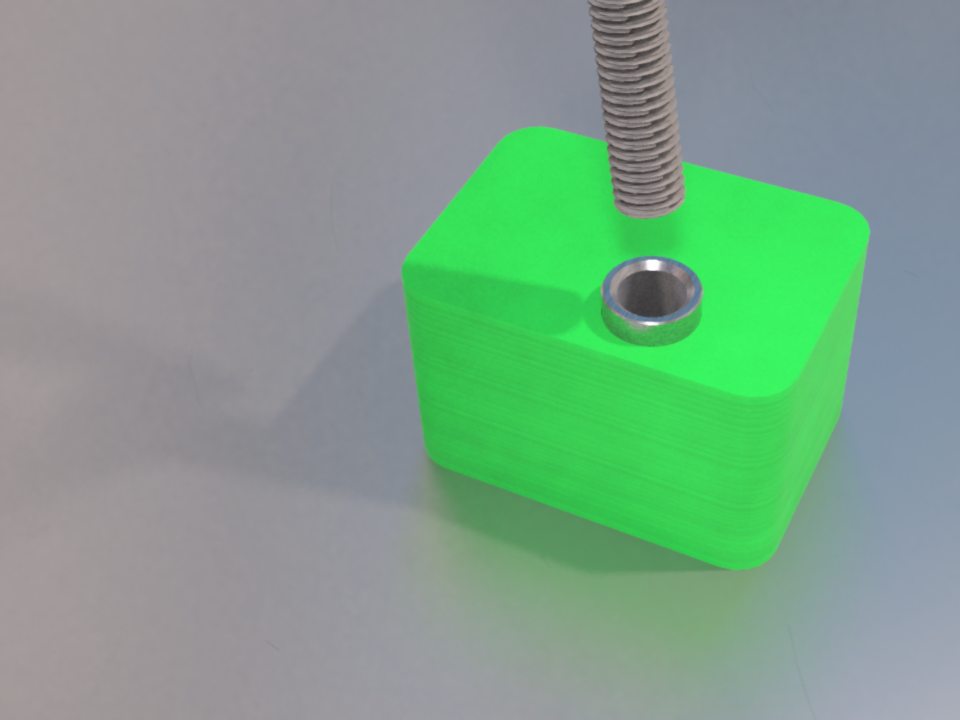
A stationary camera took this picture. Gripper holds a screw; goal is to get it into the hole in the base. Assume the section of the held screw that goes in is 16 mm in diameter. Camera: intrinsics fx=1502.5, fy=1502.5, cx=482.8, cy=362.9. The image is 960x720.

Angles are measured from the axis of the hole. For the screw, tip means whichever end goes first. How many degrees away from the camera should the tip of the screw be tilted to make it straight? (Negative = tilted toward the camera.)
9°

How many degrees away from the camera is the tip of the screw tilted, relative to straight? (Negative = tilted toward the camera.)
-9°

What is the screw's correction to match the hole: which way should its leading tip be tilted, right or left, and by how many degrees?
Left, 7 degrees

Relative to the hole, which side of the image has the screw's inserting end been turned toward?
Right

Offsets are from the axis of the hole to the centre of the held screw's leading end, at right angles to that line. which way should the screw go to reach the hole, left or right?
right

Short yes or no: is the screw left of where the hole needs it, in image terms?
Yes

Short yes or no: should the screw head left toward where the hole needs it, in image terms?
No

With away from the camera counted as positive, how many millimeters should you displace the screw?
1 mm

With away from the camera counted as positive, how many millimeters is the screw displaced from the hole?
-1 mm
